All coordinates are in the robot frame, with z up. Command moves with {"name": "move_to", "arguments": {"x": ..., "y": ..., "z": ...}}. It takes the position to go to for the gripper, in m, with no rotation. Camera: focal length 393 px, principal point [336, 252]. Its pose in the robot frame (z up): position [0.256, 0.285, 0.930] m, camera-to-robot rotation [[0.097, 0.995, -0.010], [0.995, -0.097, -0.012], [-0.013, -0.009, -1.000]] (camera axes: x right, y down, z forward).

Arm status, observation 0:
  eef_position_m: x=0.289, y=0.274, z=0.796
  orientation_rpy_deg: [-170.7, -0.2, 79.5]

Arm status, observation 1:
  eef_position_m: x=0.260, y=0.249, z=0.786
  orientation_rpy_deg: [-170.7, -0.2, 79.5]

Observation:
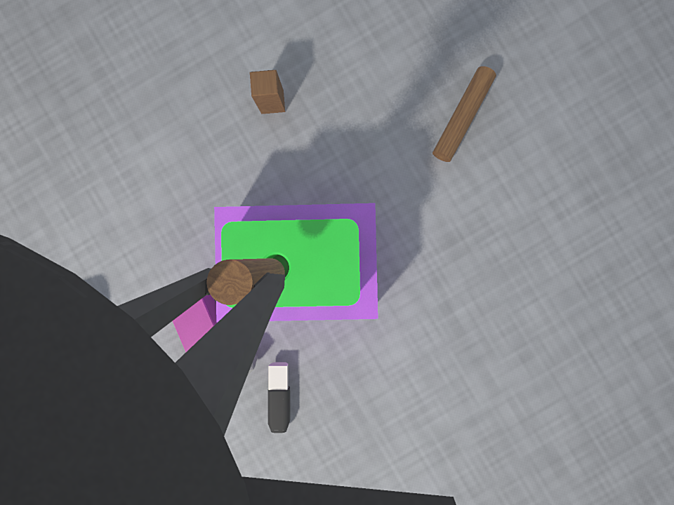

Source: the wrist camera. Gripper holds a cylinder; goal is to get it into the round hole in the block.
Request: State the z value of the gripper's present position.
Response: 0.786 m

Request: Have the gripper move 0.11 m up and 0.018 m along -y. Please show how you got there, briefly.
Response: Now at x=0.260, y=0.249, z=0.786
Move by x=0.000, y=-0.018, z=0.110
x: 0.260 + 0.000 = 0.260
y: 0.249 - 0.018 = 0.231
z: 0.786 + 0.110 = 0.896
Answer: {"name": "move_to", "arguments": {"x": 0.260, "y": 0.231, "z": 0.896}}

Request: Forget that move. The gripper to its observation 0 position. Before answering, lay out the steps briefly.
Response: Now at x=0.260, y=0.249, z=0.786
Move by x=0.029, y=0.025, z=0.010
x: 0.260 + 0.029 = 0.289
y: 0.249 + 0.025 = 0.274
z: 0.786 + 0.010 = 0.796
Answer: {"name": "move_to", "arguments": {"x": 0.289, "y": 0.274, "z": 0.796}}

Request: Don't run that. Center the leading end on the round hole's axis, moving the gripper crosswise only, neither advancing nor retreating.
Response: {"name": "move_to", "arguments": {"x": 0.258, "y": 0.248, "z": 0.786}}
